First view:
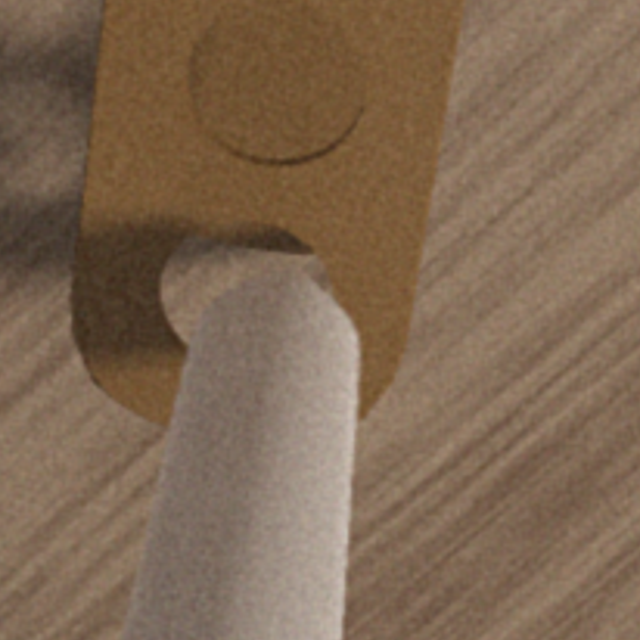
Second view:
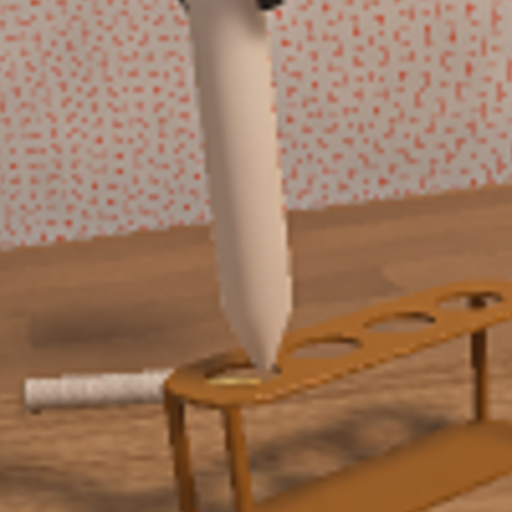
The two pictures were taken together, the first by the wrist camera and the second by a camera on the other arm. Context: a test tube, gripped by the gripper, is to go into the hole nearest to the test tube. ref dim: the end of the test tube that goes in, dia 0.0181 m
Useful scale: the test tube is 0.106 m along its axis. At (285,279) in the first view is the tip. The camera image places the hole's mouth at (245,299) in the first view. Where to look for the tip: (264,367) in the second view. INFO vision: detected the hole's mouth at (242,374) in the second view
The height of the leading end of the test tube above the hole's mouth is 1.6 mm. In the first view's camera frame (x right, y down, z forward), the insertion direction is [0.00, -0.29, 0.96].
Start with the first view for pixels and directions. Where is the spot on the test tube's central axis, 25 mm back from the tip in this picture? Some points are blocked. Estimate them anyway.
(267,400)
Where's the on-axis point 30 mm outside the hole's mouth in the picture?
(214,449)
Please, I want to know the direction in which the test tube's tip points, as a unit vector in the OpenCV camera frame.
[-0.01, -0.29, 0.96]
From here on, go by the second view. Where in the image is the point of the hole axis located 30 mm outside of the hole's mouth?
(228,261)
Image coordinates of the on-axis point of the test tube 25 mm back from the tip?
(254,273)
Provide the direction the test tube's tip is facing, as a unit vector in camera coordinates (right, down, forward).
[0.08, 0.91, 0.41]
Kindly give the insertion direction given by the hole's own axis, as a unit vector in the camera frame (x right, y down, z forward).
[0.09, 0.91, 0.40]
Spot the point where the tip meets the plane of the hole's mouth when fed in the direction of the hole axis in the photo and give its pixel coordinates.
(264,373)
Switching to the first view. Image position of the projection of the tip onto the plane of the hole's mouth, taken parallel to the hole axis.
(286,273)
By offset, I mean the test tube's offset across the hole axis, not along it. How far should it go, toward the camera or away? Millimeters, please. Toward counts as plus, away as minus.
-4.3 mm
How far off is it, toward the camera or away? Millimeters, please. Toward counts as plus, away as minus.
+4.3 mm
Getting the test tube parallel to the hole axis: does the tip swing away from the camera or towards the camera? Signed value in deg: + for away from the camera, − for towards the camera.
0
